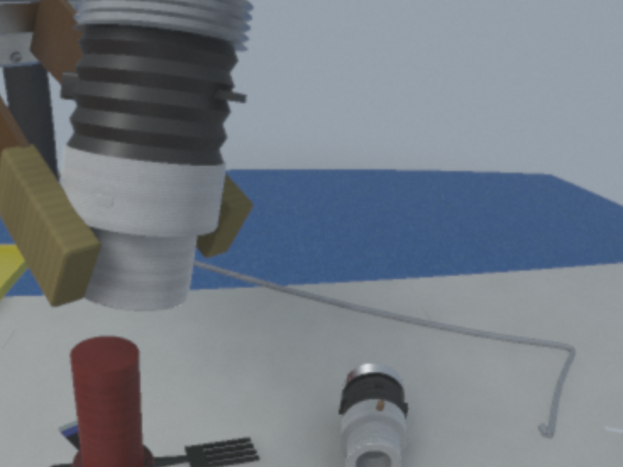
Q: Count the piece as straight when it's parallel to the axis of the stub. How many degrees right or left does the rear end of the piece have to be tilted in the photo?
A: 8° left.
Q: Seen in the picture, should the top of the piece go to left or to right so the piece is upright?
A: left
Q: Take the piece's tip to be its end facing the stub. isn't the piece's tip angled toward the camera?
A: yes
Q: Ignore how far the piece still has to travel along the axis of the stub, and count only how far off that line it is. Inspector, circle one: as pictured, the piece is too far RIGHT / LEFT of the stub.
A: Right
